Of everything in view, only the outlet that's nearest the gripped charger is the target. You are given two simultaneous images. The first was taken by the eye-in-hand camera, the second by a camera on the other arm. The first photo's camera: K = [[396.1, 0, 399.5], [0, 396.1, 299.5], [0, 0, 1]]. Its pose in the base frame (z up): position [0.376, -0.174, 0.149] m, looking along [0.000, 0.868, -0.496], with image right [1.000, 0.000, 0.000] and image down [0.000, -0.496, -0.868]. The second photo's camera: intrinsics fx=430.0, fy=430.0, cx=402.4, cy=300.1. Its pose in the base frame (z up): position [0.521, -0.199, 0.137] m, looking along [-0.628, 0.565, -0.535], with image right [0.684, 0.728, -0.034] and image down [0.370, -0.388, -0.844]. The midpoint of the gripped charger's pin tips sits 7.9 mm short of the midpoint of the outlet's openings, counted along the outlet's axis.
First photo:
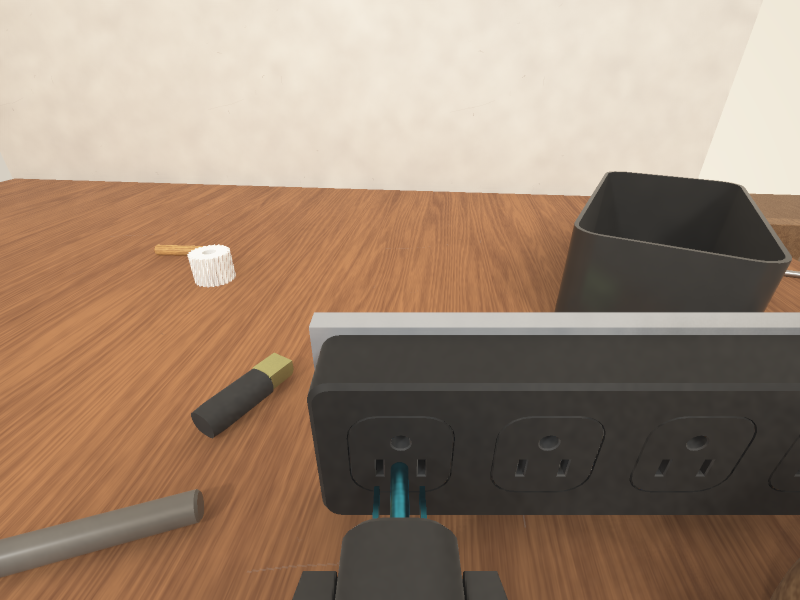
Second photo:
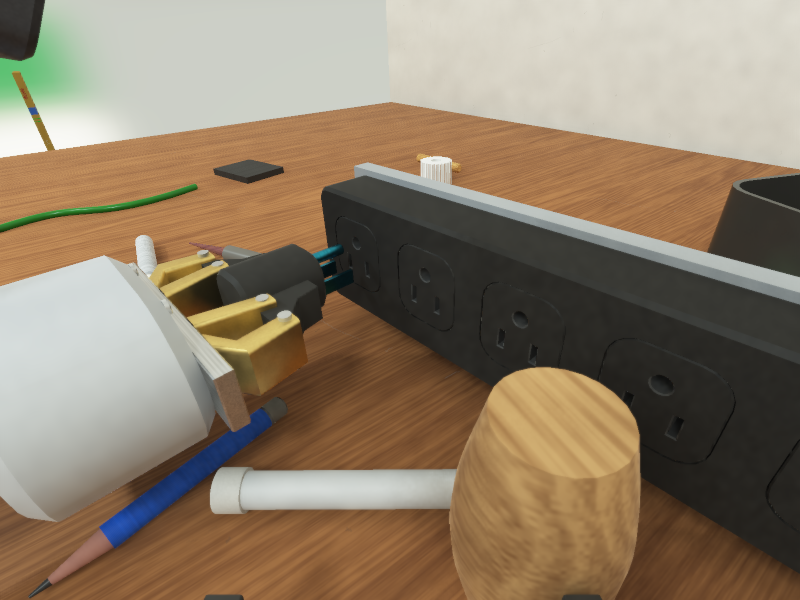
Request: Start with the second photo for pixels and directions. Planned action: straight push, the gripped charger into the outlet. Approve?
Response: Yes. It's lined up and straight, so guide it straight in.

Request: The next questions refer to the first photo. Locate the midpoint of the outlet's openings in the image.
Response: (400, 456)

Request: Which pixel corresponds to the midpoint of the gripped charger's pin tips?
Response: (399, 480)

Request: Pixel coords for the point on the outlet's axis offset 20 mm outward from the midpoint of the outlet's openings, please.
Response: (400, 523)

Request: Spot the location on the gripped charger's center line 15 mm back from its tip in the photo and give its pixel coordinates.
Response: (399, 534)

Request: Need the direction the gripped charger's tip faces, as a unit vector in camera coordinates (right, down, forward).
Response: [0.00, -0.49, 0.87]

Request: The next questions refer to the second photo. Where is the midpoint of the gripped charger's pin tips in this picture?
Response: (342, 260)

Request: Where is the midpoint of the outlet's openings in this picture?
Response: (357, 255)

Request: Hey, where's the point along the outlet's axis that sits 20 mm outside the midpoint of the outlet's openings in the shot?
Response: (320, 270)

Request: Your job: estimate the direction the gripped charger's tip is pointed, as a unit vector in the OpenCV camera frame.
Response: [0.73, -0.39, 0.57]

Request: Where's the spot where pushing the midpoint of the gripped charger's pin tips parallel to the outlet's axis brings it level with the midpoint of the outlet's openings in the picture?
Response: (356, 254)

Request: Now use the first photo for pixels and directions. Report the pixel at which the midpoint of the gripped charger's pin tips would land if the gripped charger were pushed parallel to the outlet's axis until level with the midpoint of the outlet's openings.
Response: (399, 456)
